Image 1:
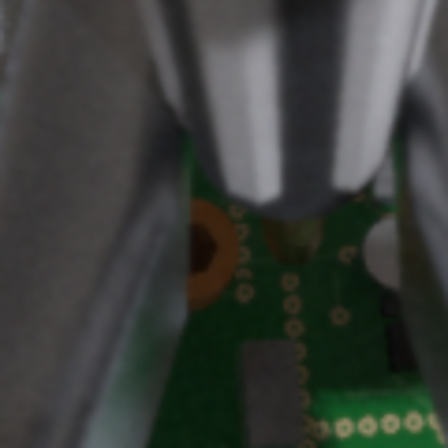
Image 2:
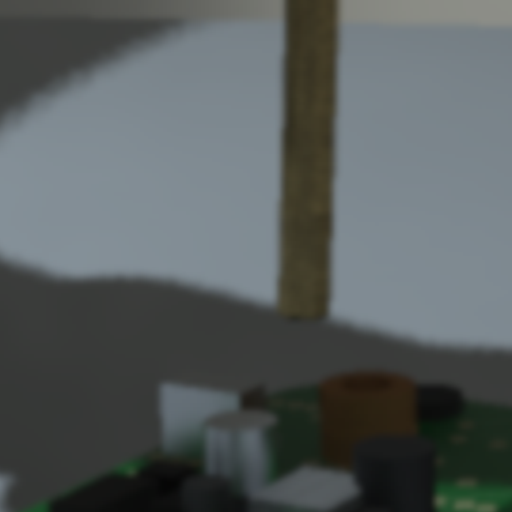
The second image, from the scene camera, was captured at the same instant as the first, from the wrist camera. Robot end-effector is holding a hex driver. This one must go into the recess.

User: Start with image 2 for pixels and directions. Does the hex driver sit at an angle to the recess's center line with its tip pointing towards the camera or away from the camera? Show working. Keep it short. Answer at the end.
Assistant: If it were straight, the hex driver would be seen about 75° from end-on
It's seen about 81° from end-on
Its back end leans 81 - 75 = 6° away from the camera, so its tip points towards the camera
Final answer: towards
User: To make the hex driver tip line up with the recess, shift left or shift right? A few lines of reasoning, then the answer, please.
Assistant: Tip at [303, 316], recess at [367, 384]
Gap along the axis ≈ 8.6 mm
Pushed straight in, it lands at [306, 404]
Its miss has a component of 61.1 px left
Scale that way ≈ 10.43 px/mm
Offset = 61.1 / 10.43 = 5.9 mm
Final answer: right
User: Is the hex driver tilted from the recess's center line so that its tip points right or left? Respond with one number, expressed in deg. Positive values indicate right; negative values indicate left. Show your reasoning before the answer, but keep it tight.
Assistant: Tip at [303, 316]
20 mm back along its center line: [309, 103]
If it were straight, that would be at [296, 106]
The difference has a component of 13.0 px right
At about 10.9 px/mm, that's 13.0 / 10.9 = 1.2 mm
Its back end leans asin(1.2 / 20) = 3° that way, so its tip points left
Final answer: -3
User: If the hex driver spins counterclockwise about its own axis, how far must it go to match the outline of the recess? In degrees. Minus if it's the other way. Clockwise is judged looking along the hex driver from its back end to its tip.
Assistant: 5
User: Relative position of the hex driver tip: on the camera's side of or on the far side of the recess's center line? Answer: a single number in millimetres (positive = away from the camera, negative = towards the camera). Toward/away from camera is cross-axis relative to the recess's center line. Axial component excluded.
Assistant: -6.4
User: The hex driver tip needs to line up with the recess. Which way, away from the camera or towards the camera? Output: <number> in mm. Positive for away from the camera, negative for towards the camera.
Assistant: 6.4
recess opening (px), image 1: [189, 248]
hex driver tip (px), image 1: [293, 240]
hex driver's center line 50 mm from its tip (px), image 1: [291, 68]
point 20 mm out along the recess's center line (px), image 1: [202, 197]
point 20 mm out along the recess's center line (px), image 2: [361, 182]
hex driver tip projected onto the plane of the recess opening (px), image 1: [282, 259]
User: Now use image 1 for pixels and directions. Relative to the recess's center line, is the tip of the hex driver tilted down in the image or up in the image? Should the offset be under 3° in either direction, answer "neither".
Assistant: neither
